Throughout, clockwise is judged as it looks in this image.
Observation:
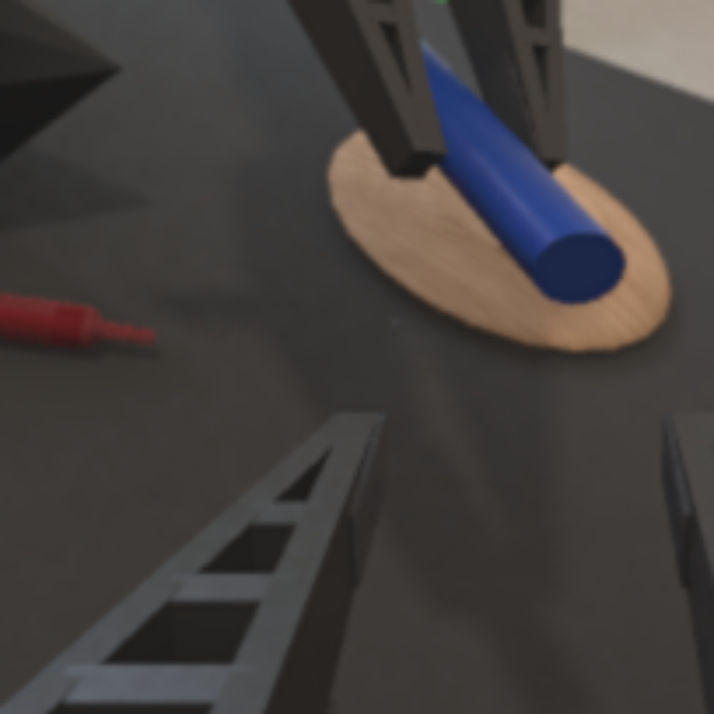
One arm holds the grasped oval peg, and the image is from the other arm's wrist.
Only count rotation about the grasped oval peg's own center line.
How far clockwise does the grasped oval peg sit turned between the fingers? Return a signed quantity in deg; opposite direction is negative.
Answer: 17
